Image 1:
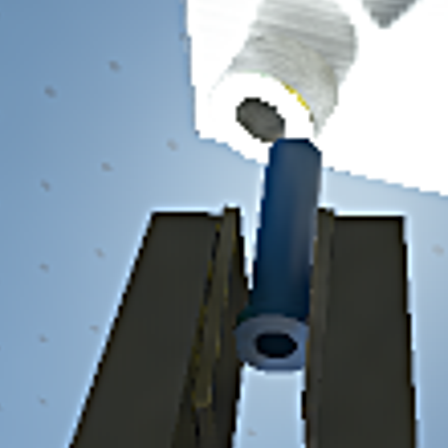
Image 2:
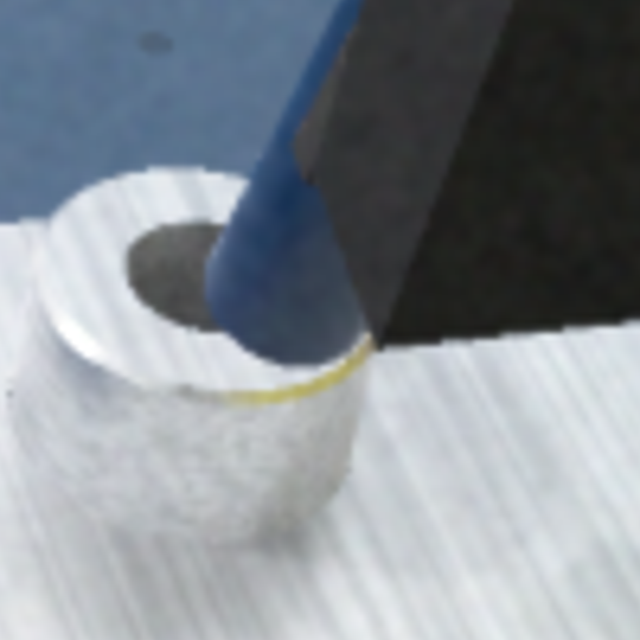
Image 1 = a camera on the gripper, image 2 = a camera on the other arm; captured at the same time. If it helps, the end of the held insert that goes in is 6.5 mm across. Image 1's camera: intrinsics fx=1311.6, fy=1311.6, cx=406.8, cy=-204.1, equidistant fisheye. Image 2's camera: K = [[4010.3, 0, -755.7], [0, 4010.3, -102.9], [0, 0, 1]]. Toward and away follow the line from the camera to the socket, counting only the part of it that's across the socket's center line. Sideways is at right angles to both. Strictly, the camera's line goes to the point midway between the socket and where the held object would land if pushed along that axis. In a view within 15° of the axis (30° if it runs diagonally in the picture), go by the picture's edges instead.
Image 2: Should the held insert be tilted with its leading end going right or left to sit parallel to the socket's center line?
Right
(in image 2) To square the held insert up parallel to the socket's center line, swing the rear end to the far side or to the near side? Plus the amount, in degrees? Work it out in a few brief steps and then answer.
Leading end at [286, 294]
10 mm back along its center line: [361, 158]
If it were straight, that would be at [331, 95]
The difference has a component of 45.0 px to the near side
At about 16.89 px/mm, that's 45.0 / 16.89 = 2.7 mm
Its rear end leans asin(2.7 / 10) = 16° that way, so its leading end points to the far side
So: Far side, 16°
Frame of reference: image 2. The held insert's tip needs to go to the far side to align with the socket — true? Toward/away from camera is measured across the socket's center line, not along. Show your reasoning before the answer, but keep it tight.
Image 2: leading end at [286, 294], socket at [208, 276]
Image 1: leading end at [295, 157], socket at [260, 120]
Let g be the gap along the axis, d the offset away from image 2's camera, and s the offset to the right in image 2
s ≈ 3.1 mm
In image 2 it looks 0.0 mm out along the axis: 0.76 g + 0.65 d - 0.01 s = 0.0
In image 1 it looks 5.7 mm across the axis (right is positive): -1.0 d - 0.01 s = 5.7
Solving: g = 4.9 mm, d = -5.7 mm
So: Yes
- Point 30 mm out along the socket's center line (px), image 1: [147, 287]
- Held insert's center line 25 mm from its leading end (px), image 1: [278, 314]
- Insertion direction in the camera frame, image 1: [0.30, -0.39, 0.87]
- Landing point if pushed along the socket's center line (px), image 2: [265, 387]
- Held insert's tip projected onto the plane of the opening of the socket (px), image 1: [311, 131]
